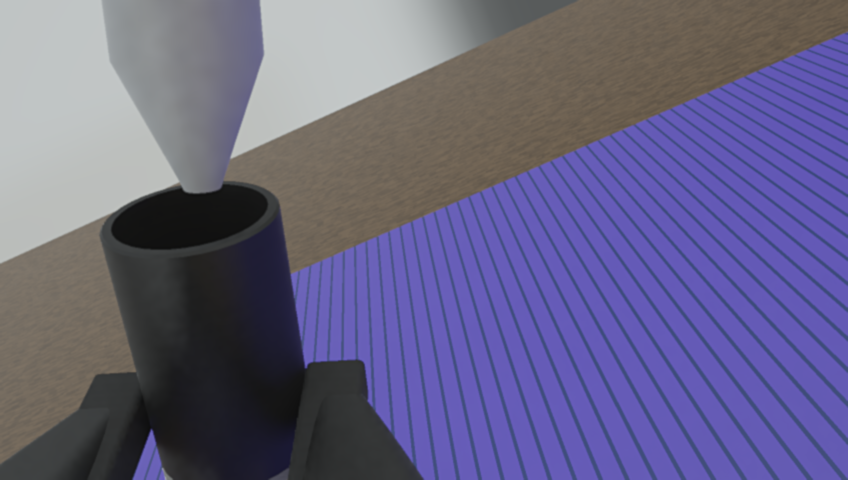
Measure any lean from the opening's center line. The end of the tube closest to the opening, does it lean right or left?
It leans left.
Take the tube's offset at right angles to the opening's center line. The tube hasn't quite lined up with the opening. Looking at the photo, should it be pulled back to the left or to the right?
It should be pulled back to the left.
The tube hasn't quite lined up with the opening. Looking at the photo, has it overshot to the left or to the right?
It has overshot to the right.
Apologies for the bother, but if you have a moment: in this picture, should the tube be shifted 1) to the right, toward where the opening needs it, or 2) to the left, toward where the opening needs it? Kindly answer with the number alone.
2
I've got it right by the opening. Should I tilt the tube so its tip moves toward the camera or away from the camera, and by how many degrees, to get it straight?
Tip away from the camera, 8°
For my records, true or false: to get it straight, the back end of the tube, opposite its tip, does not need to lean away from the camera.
True
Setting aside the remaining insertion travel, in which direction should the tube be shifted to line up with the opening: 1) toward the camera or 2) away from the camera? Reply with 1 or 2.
2
